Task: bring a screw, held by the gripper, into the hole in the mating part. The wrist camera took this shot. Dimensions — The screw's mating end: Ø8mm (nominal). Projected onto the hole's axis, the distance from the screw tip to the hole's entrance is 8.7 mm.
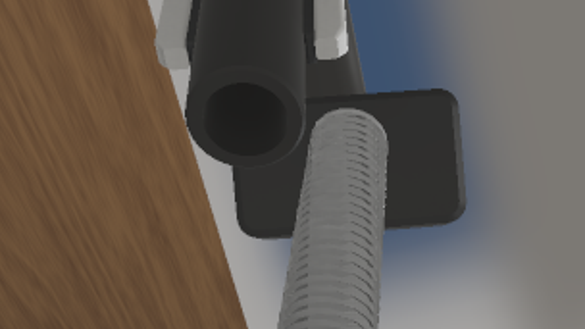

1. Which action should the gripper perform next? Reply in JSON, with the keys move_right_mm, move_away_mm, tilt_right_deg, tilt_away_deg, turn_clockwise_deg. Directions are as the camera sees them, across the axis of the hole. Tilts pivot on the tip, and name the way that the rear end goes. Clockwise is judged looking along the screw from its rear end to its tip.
{"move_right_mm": -10.7, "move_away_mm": 3.3, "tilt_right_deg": 6, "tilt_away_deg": 3, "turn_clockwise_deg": 0}

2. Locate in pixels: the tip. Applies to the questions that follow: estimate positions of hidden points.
(349, 141)

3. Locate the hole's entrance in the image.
(245, 120)

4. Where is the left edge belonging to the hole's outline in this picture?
(202, 119)

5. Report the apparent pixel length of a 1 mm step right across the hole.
9.4

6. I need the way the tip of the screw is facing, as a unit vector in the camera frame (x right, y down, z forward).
[-0.01, -0.64, 0.77]

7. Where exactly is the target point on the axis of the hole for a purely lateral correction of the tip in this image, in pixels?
(242, 166)

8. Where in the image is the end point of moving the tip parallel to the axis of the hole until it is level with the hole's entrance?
(346, 96)
